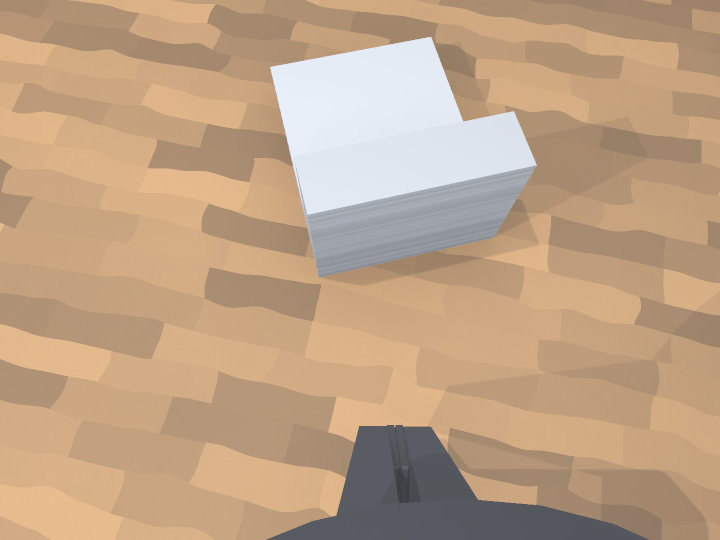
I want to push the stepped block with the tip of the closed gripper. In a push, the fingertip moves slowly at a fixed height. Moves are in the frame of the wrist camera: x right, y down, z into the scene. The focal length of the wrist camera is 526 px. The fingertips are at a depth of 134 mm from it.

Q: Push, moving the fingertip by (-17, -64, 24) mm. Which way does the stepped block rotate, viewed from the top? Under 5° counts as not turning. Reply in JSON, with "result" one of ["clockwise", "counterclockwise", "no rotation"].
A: {"result": "clockwise"}

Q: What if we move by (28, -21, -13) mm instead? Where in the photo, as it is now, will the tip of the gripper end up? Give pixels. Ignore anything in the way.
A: (518, 371)

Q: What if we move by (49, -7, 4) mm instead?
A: (579, 409)

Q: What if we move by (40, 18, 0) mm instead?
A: (551, 515)

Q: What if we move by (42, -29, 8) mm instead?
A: (549, 323)

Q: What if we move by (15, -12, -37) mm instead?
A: (488, 444)
